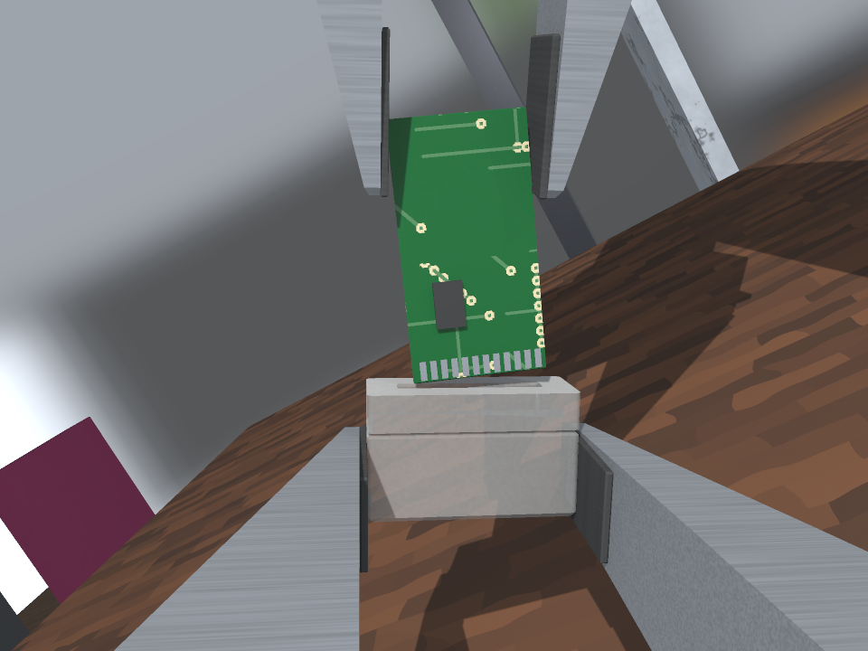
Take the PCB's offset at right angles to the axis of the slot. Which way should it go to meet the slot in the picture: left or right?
Left

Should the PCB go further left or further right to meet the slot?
left

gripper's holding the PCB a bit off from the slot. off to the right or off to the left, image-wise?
to the right

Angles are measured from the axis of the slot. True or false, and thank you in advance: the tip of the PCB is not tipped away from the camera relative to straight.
False

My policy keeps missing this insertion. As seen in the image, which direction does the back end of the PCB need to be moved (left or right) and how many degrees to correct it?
Right, 6.2 degrees
